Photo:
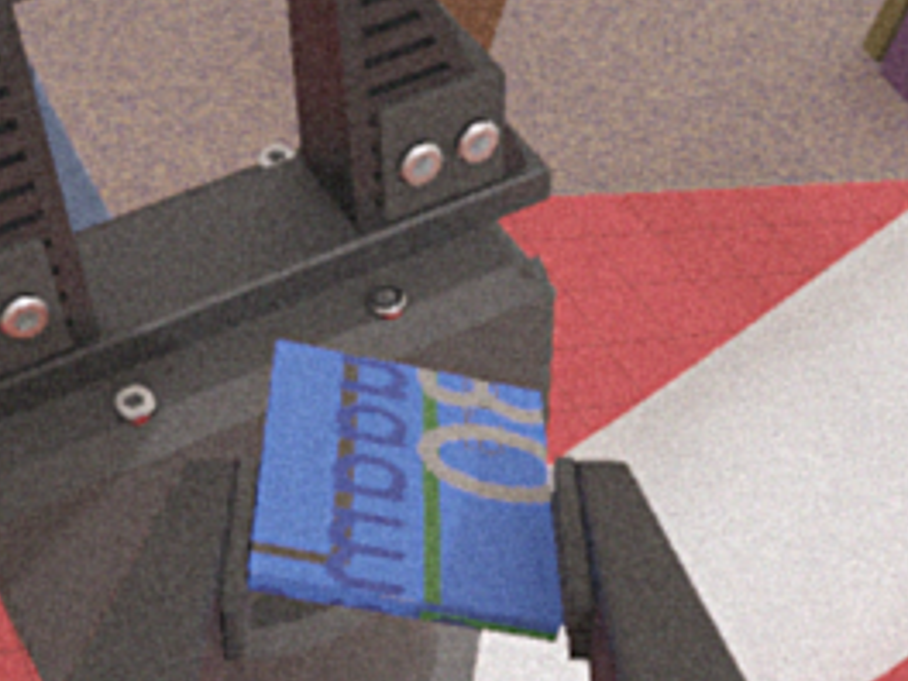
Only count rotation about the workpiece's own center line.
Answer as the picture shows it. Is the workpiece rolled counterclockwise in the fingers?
no
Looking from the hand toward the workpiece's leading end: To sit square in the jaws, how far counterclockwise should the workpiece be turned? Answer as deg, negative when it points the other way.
13
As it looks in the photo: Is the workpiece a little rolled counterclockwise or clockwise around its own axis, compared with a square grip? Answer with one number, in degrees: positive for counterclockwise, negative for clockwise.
-13
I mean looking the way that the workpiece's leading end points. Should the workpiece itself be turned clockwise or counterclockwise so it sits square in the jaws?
counterclockwise
